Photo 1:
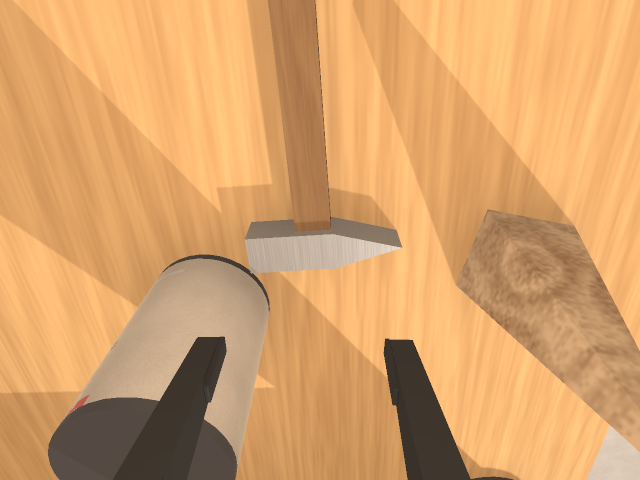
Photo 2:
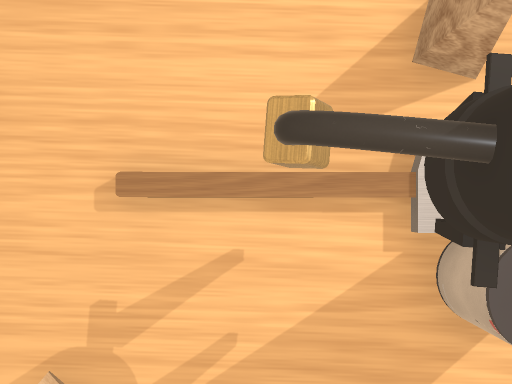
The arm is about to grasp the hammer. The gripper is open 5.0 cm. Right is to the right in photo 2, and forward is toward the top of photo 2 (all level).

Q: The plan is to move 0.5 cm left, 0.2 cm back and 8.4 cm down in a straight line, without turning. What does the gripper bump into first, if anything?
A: Nothing
